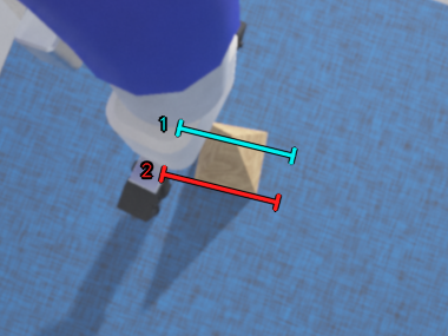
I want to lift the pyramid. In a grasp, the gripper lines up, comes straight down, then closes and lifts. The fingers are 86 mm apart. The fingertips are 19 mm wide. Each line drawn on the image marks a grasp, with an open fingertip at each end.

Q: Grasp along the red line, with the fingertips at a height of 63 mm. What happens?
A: The fingers miss it, and close on air.
